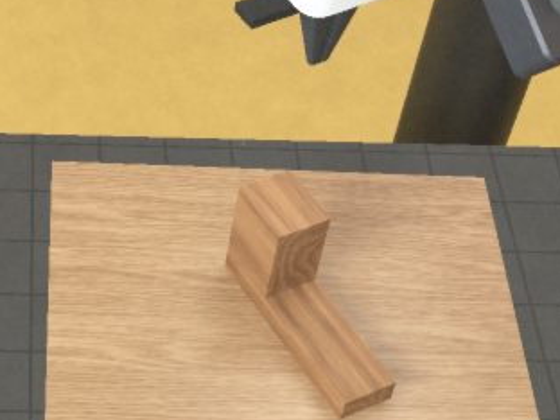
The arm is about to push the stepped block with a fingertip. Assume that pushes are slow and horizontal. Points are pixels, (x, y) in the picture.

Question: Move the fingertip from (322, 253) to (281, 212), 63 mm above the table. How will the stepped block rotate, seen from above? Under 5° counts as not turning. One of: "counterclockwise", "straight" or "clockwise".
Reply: straight
